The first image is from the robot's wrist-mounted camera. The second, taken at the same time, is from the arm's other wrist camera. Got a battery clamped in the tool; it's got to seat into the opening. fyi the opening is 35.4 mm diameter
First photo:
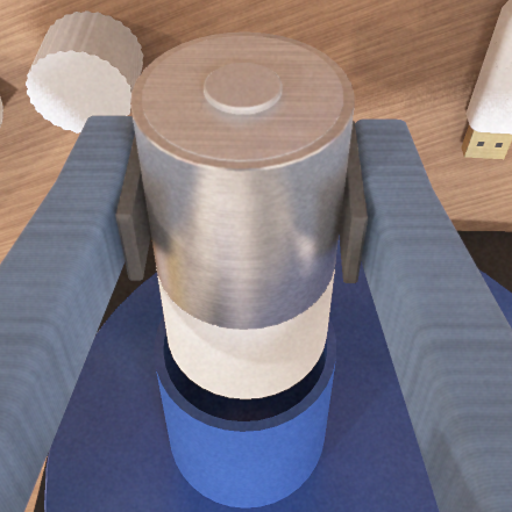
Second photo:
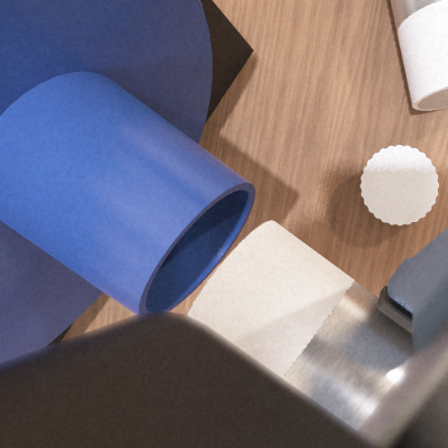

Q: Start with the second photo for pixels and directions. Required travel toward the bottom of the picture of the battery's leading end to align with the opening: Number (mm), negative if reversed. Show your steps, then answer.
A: Leading end at [230, 276], opening at [202, 252]
Gap along the axis ≈ 8.8 mm
Pushed straight in, it lands at [198, 254]
Its miss has a component of 3.6 px toward the bottom of the picture
Scale that way ≈ 4.38 px/mm
Offset = 3.6 / 4.38 = 0.8 mm
=> -0.8
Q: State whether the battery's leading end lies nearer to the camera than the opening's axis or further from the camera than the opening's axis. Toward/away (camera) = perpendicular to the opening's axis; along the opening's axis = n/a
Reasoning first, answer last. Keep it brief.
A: The second photo: leading end at [230, 276], opening at [202, 252]
The first photo: leading end at [247, 323], opening at [245, 341]
Let g be the gap along the axis, d the offset away from the second photo's camera, and s the offset downward in the second photo
s ≈ 0.8 mm
In the second photo it looks 8.2 mm out along the axis: 0.96 g + 0.26 d = 8.2
In the first photo it looks 3.5 mm out along the axis: 0.52 g + 0.8 d - 0.28 s = 3.5
Solving: g = 8.8 mm, d = -1.1 mm
=> Nearer
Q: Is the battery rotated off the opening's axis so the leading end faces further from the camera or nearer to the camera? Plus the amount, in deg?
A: 0 degrees
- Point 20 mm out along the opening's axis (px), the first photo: [244, 286]
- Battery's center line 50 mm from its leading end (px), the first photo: [244, 145]
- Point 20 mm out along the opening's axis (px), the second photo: [272, 302]
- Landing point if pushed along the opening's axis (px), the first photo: [247, 347]
